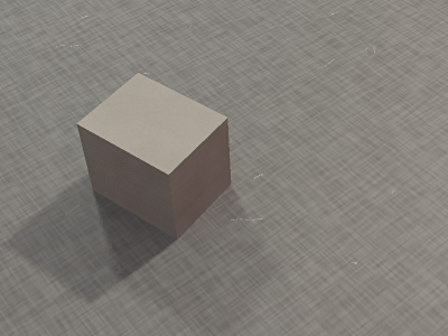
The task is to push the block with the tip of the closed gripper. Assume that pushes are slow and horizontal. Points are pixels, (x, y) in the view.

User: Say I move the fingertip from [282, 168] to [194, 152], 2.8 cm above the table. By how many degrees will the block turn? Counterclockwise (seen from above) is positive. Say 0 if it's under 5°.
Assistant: 0
